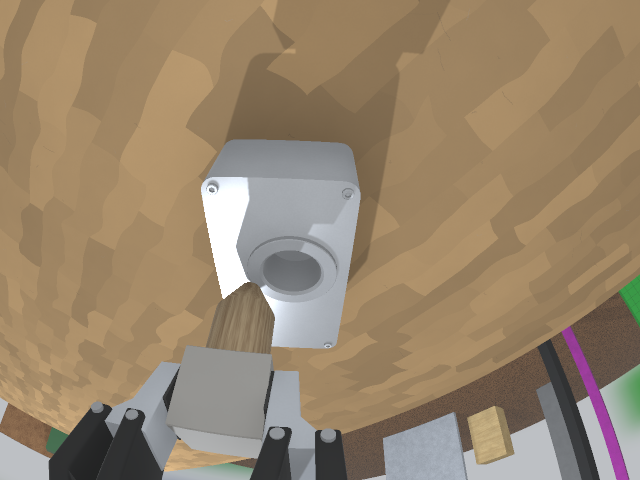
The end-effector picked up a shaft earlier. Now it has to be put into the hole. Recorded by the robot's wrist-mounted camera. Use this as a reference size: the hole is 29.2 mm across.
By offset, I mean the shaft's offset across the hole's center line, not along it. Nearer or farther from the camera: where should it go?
nearer
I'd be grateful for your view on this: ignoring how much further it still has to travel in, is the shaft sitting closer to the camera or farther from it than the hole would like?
farther
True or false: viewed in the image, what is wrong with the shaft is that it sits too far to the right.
False
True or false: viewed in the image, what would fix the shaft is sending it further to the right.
True
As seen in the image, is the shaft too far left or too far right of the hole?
Too far left
